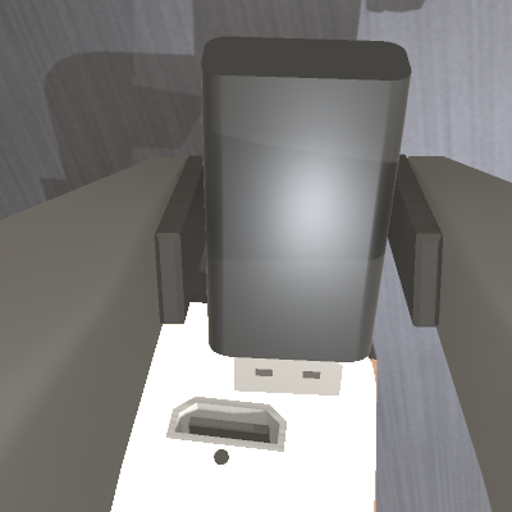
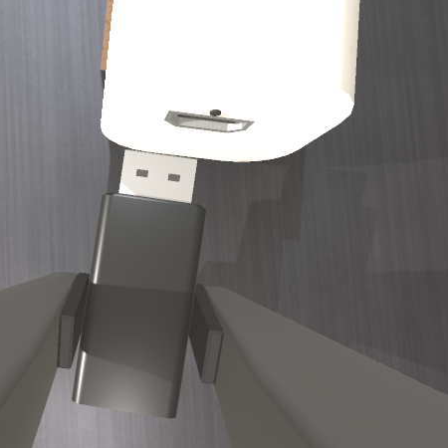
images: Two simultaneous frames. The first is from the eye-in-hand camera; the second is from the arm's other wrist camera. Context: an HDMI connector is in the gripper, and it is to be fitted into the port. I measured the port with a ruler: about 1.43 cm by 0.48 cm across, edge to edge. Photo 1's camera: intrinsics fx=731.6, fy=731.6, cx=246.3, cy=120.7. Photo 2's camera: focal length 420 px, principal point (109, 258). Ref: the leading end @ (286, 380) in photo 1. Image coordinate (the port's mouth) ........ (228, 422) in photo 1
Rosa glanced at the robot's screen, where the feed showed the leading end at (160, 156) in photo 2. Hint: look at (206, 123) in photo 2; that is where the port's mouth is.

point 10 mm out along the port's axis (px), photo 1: (223, 379)

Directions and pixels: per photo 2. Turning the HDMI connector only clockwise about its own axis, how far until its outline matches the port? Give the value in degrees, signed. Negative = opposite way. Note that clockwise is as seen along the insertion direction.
6
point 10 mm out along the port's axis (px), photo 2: (202, 173)
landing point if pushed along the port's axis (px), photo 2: (163, 124)

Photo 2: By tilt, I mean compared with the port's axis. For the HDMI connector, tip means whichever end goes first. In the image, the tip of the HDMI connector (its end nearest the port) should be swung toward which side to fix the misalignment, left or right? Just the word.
left
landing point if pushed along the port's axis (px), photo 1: (287, 408)

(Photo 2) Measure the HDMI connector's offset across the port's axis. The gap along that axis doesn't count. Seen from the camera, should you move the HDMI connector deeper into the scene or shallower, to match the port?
Shallower

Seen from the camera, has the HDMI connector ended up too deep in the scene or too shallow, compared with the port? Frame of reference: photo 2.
Too deep
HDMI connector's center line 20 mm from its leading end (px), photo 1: (292, 272)

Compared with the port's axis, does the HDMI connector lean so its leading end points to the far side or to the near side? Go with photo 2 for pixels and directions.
near side

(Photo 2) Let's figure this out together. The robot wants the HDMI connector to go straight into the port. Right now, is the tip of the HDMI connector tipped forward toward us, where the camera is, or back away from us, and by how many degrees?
Forward toward us, 3 degrees.
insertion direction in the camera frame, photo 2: [0.10, -0.99, 0.08]
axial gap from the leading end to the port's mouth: 6.6 mm
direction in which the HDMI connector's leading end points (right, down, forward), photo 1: [-0.01, 0.84, 0.54]

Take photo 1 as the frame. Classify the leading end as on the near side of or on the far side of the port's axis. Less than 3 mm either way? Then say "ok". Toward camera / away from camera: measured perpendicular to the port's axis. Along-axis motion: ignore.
ok

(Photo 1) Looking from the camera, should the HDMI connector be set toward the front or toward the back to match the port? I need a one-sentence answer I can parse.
It should be set toward the front.

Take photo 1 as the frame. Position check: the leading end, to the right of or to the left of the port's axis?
right

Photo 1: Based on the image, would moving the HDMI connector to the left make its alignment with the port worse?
No
